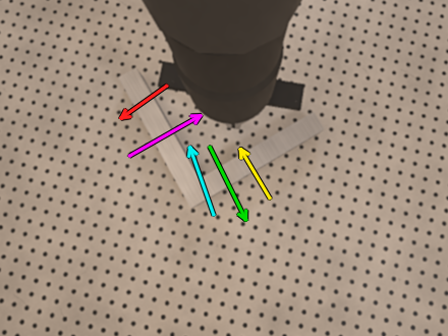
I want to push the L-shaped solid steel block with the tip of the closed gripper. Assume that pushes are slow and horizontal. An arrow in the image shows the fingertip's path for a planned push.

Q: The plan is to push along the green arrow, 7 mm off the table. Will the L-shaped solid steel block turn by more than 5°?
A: No.
